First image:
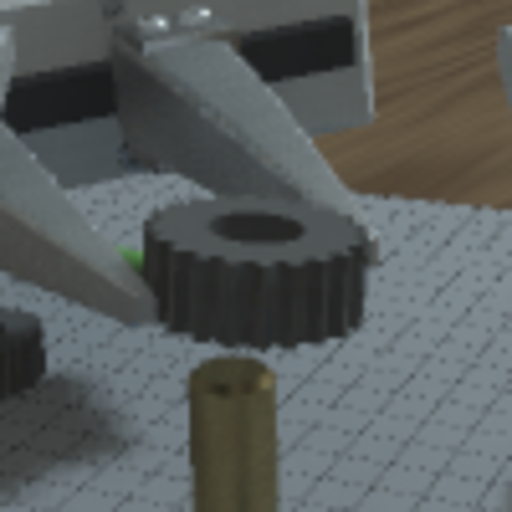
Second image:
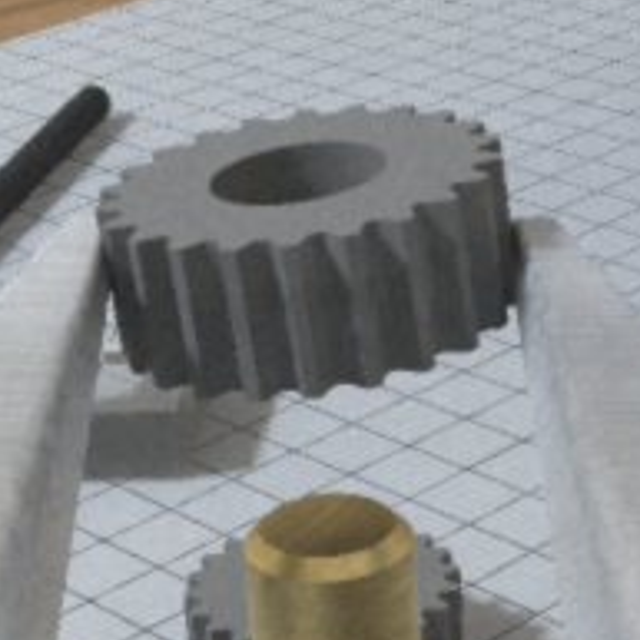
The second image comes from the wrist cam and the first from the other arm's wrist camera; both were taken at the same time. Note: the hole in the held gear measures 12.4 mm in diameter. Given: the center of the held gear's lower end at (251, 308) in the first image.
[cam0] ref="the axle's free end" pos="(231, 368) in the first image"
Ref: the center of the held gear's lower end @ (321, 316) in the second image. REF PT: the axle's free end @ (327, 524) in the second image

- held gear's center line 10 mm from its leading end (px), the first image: (256, 233)
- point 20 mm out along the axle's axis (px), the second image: (306, 252)
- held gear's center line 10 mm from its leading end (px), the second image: (299, 182)
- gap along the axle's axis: 12 mm
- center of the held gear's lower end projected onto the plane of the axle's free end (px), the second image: (332, 466)
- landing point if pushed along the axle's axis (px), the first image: (254, 394)
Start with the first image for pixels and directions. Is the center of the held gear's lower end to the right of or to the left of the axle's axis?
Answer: right
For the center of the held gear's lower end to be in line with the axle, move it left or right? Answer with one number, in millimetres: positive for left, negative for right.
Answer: 3
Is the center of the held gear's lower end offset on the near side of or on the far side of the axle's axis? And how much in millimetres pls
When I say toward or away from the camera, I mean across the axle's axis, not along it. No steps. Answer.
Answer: near side, 8 mm
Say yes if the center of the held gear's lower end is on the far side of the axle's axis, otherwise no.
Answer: no
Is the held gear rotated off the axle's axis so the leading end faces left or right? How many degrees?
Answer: left, 5 degrees
